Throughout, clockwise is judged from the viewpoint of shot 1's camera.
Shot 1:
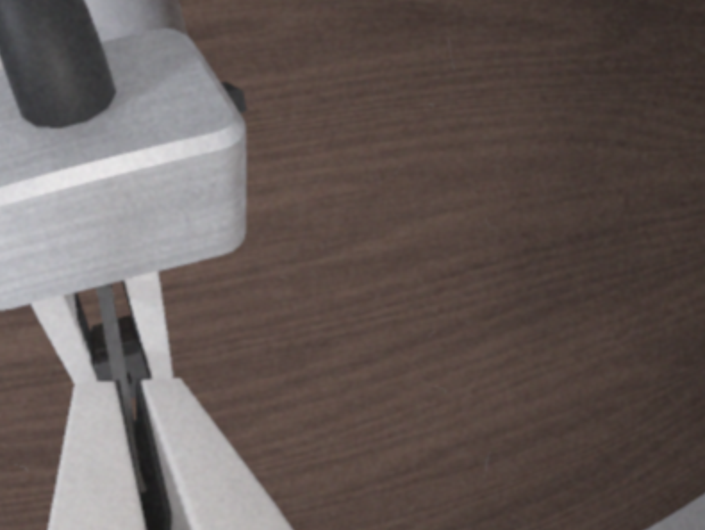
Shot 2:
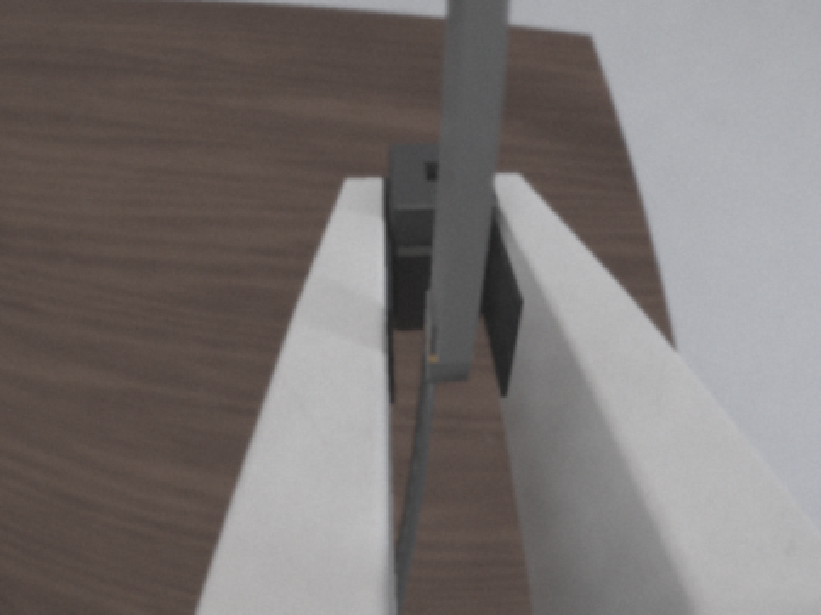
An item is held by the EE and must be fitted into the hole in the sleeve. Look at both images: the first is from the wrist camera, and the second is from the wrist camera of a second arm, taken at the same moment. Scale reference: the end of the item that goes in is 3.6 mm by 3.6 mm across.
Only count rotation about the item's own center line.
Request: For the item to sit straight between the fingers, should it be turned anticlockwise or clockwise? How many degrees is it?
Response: clockwise, 16 deg
